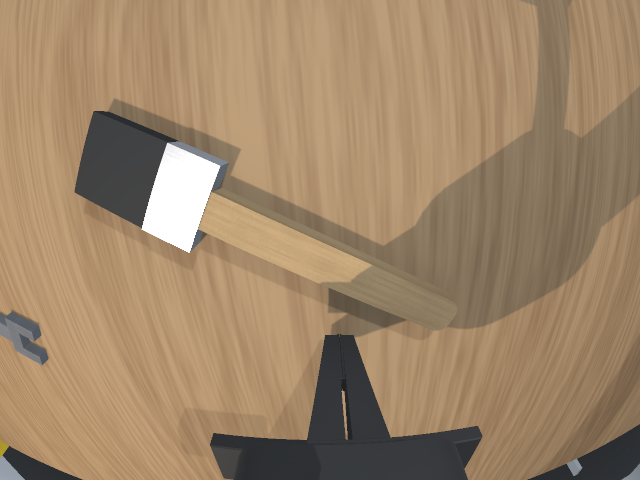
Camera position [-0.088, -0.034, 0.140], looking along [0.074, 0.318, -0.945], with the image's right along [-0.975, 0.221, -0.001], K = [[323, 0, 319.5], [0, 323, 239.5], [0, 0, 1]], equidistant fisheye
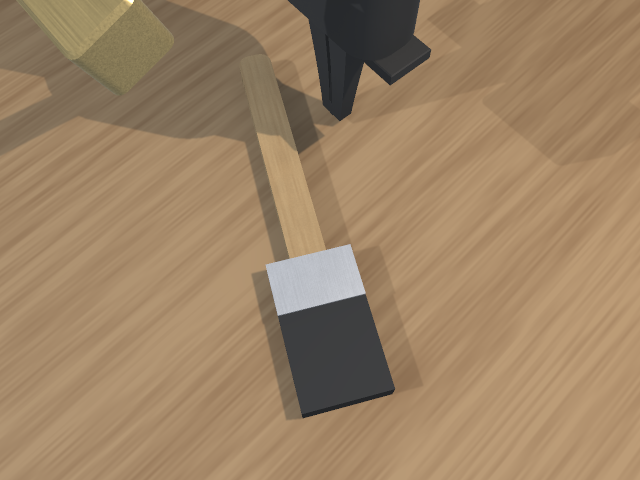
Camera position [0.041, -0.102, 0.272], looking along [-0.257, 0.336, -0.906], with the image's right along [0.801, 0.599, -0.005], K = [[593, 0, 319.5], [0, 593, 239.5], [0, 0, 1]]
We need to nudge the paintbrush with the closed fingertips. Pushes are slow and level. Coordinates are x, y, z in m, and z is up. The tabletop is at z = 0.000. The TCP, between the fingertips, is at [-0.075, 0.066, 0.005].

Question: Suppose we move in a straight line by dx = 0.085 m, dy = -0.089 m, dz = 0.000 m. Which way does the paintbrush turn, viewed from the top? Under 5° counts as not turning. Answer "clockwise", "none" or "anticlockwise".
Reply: none
